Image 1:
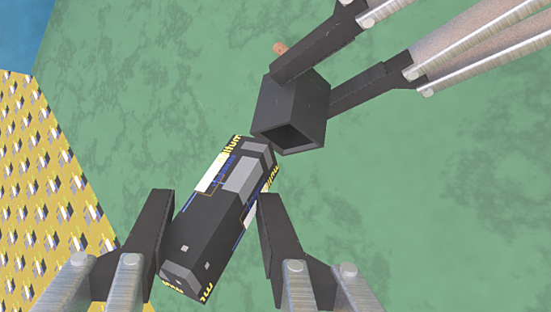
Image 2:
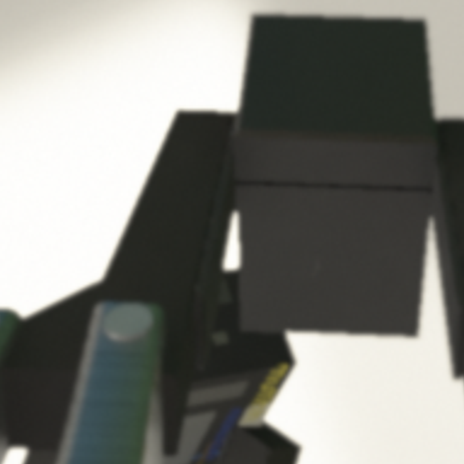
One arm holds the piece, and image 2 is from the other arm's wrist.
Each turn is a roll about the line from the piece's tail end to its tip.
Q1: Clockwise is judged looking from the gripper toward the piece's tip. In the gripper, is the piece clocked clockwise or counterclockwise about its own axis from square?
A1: counterclockwise

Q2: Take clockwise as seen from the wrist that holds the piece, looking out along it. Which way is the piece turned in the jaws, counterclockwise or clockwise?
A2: counterclockwise
